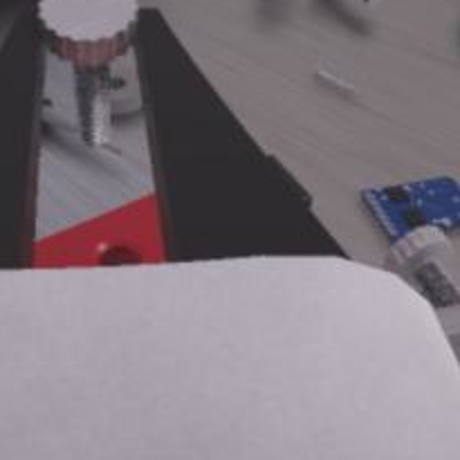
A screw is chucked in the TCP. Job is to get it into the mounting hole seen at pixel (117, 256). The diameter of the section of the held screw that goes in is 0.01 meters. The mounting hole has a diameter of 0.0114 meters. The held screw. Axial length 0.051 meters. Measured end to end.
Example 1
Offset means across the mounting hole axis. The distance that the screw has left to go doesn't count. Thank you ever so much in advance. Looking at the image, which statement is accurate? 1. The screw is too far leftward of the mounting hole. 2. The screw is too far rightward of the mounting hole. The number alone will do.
1
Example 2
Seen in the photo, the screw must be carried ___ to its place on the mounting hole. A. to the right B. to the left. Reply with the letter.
A
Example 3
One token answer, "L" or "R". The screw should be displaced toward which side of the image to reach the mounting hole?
R
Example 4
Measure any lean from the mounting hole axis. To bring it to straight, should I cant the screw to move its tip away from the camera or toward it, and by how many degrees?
Tip toward the camera, 18.1°
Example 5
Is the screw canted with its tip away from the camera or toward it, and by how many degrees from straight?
Tip away from the camera, 18.1°
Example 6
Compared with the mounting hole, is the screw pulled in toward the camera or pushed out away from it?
Pushed out
